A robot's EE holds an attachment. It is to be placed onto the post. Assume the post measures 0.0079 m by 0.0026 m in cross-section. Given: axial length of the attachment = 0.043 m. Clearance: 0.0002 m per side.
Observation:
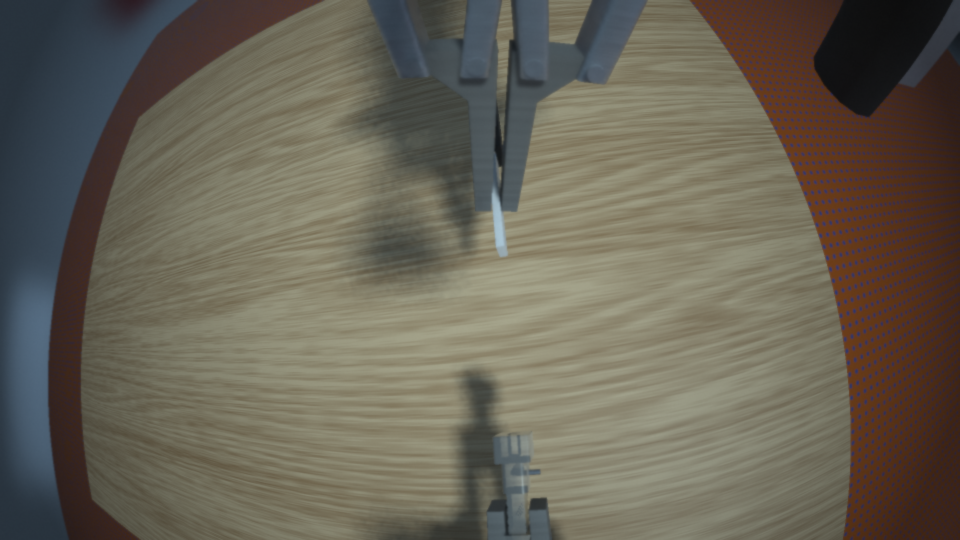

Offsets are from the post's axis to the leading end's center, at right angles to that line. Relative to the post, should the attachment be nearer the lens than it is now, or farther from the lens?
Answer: Nearer
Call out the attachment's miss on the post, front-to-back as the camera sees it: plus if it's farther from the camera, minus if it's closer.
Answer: +13 mm
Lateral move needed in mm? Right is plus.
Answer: 1 mm
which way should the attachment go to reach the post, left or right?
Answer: right
